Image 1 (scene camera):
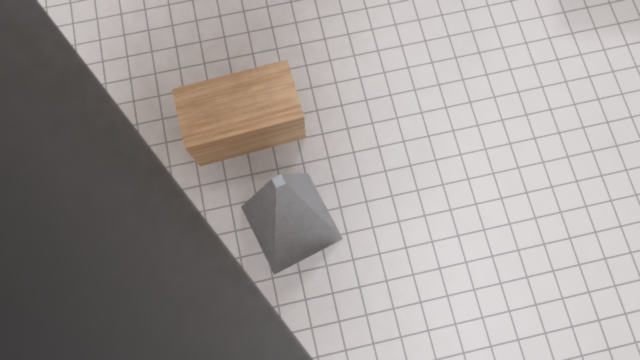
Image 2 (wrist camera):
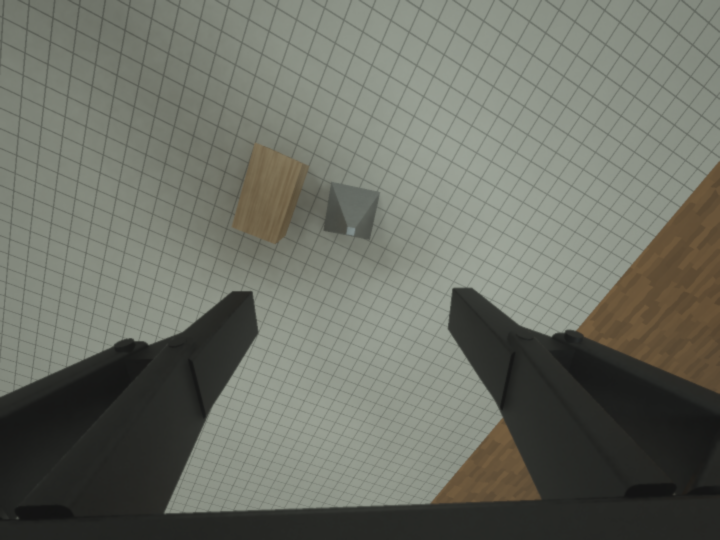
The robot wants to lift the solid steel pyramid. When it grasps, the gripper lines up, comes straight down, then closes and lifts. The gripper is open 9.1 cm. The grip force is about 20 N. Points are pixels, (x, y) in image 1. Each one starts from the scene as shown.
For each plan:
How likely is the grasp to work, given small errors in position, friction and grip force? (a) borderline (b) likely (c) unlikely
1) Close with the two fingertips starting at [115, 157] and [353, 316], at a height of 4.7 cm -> c
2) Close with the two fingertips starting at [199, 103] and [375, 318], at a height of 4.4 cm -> b
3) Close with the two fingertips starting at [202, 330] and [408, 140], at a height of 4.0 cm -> b
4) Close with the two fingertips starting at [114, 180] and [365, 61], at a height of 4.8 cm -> c
